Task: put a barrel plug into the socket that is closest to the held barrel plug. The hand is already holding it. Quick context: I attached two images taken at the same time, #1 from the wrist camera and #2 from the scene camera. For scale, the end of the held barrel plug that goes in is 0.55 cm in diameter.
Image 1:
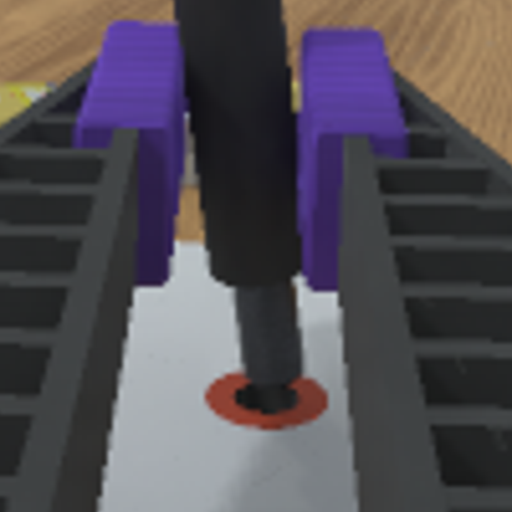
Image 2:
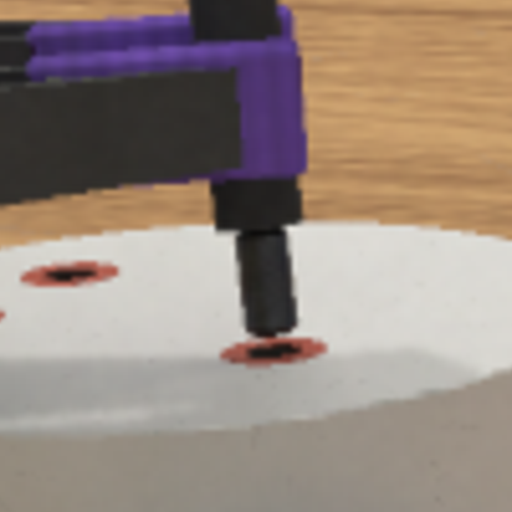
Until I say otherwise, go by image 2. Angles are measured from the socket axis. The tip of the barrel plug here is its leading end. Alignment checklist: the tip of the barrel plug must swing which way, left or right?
left
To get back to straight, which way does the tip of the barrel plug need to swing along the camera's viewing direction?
Away from the camera
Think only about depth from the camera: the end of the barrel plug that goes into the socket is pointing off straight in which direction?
Toward the camera
